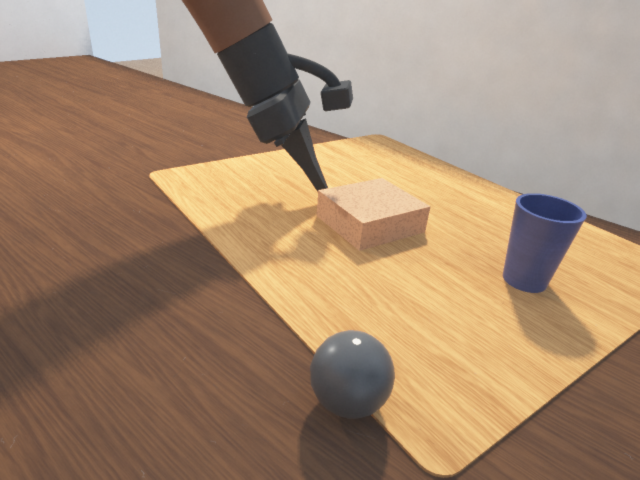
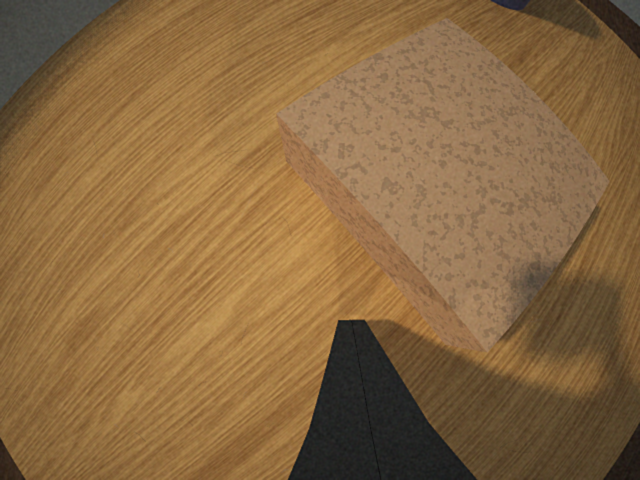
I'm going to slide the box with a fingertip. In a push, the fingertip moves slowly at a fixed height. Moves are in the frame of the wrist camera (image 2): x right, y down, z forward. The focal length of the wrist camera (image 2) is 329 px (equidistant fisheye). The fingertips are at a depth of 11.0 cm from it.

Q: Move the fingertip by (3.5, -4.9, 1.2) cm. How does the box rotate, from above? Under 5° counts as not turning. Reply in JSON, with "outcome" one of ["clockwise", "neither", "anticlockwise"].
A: {"outcome": "neither"}

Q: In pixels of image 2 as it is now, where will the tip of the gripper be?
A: (437, 193)

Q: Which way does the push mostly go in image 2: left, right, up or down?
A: up

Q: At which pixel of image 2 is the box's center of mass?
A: (457, 165)

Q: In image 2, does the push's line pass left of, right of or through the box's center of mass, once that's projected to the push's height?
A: Through it

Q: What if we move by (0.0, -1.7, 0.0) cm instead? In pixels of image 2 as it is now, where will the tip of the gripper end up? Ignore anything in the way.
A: (351, 282)
